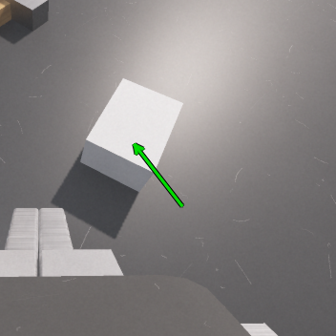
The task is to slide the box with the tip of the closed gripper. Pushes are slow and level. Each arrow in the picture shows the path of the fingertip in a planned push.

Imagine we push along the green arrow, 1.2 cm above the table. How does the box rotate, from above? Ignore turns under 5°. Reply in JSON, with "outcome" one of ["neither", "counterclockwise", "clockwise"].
{"outcome": "clockwise"}
